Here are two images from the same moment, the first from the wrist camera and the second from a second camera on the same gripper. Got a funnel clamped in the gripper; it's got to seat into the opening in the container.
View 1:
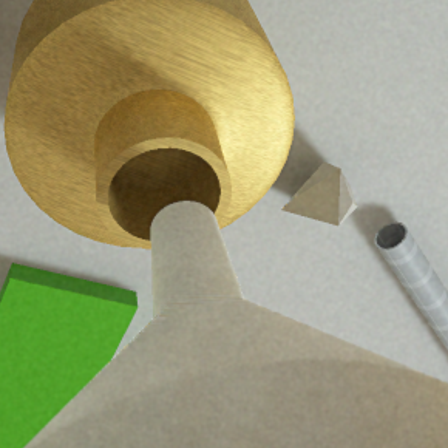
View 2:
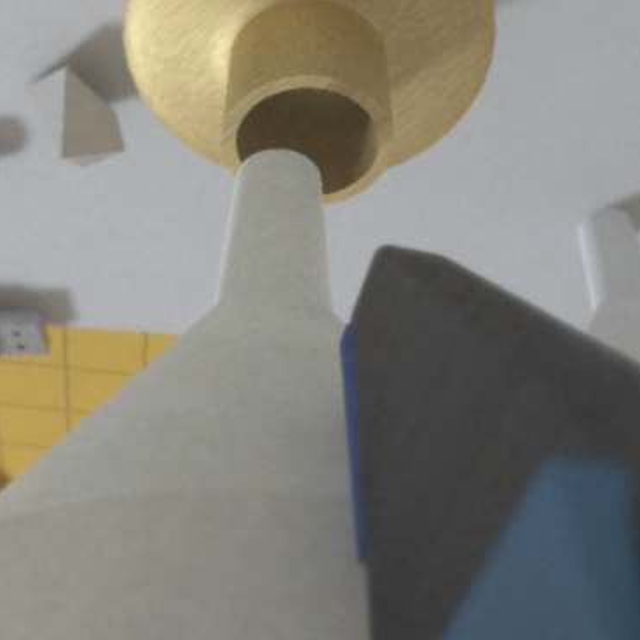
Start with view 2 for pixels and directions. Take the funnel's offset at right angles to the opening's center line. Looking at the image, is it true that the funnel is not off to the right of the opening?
Yes
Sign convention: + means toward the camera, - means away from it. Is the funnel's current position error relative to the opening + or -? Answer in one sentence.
The error is -.
